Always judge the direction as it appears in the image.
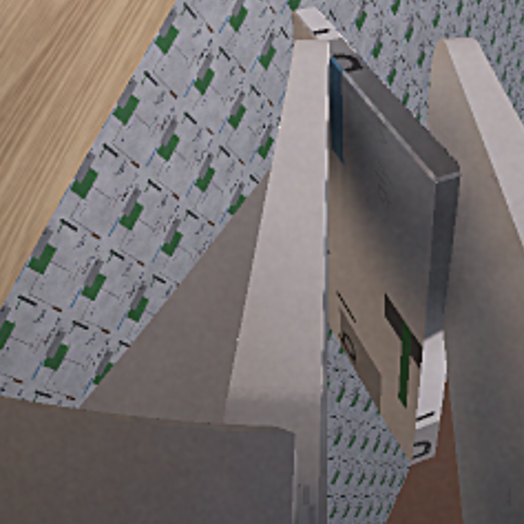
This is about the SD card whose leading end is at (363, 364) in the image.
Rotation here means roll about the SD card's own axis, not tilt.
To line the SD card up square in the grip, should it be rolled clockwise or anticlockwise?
clockwise
